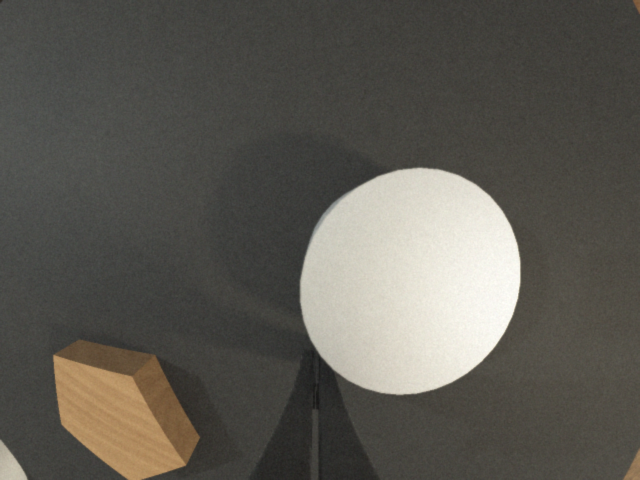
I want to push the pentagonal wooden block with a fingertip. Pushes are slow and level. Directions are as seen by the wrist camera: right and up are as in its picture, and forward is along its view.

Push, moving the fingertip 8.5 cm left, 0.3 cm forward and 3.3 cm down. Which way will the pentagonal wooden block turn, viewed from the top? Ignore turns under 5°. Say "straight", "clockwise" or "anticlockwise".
straight
